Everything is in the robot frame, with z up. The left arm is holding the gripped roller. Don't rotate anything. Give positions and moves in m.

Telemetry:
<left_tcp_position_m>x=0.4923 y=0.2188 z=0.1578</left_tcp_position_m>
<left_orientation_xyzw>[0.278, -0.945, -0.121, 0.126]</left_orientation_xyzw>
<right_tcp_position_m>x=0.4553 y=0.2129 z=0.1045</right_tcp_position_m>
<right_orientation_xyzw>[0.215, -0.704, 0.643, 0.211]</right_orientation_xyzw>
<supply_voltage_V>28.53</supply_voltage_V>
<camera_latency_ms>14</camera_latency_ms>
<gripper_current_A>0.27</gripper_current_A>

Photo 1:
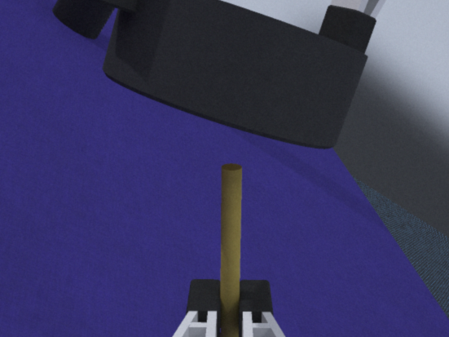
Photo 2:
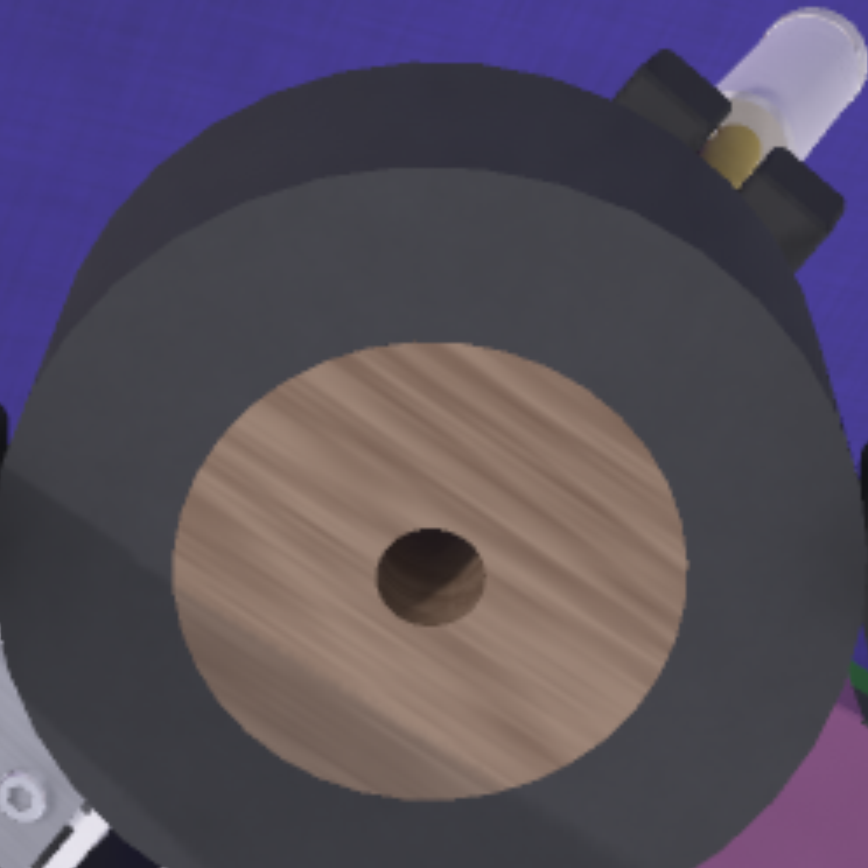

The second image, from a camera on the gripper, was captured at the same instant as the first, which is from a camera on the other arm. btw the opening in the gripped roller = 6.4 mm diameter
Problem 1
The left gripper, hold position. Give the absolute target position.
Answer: x=0.4923 y=0.2188 z=0.1578
